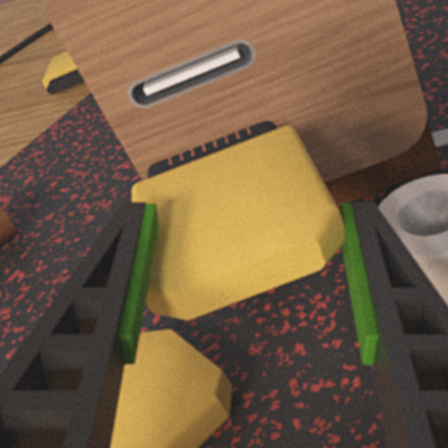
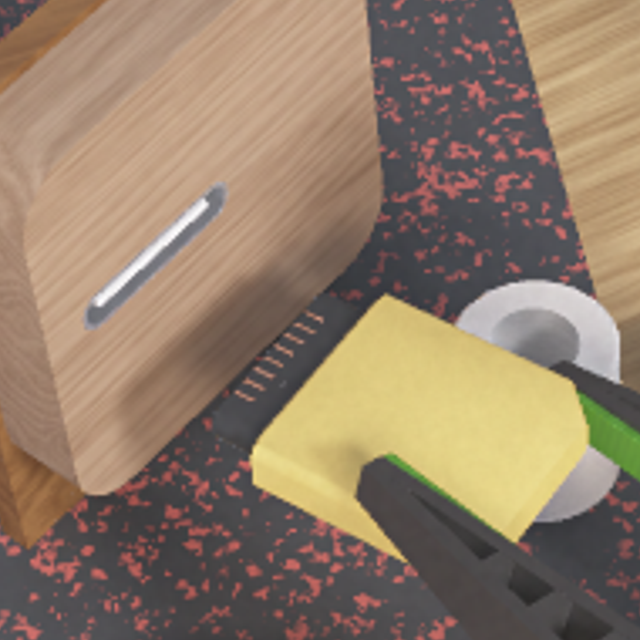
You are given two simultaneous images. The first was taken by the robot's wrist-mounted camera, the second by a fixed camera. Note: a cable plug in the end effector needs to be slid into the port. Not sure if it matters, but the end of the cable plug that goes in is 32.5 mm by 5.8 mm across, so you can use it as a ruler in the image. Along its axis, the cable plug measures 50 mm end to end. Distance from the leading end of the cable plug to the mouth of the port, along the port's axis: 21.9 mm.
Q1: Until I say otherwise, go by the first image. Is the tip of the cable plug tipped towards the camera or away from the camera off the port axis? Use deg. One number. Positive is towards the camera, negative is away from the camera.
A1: -3
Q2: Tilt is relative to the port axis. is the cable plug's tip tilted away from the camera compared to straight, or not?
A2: yes
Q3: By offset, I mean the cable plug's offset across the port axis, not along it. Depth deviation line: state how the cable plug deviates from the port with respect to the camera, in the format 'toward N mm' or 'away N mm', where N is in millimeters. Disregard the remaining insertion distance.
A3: away 10 mm
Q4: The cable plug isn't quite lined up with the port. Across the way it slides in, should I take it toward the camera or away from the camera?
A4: toward
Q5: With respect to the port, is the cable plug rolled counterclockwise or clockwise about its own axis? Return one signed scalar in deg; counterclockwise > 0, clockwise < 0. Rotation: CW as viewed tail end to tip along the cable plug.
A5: -3
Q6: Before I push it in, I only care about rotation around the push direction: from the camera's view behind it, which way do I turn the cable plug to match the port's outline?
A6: Counterclockwise
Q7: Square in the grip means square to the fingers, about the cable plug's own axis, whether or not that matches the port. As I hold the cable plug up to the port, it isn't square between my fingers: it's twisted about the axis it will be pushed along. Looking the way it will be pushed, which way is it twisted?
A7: Counterclockwise
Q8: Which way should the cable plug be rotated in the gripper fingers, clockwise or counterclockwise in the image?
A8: Clockwise
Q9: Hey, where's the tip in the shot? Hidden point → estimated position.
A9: x=212, y=151
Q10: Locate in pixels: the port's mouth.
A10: x=191, y=74
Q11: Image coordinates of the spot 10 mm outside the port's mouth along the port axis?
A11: x=191, y=91
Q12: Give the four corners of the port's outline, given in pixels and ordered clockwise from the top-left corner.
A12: x=128, y=88, x=245, y=39, x=254, y=61, x=139, y=108
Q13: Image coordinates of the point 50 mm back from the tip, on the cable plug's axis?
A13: x=248, y=280
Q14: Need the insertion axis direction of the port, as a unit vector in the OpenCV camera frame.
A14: [-0.07, -0.53, 0.85]
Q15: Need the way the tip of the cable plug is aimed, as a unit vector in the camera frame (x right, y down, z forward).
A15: [-0.17, -0.49, 0.86]
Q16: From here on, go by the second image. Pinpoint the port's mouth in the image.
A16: x=156, y=255
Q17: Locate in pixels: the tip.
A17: x=268, y=362
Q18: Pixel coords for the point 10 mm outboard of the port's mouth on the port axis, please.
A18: x=203, y=284
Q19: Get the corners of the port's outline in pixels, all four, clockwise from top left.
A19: x=85, y=307, x=221, y=180, x=225, y=205, x=90, y=331
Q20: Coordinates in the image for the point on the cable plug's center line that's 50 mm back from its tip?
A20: x=541, y=495
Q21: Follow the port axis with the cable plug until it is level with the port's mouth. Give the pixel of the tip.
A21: x=166, y=297
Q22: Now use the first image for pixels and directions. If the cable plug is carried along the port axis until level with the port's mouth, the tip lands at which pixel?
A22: x=210, y=110
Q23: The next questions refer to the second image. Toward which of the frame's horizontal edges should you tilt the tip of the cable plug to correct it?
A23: Toward the top edge
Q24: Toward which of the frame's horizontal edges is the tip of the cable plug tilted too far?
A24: Toward the bottom edge
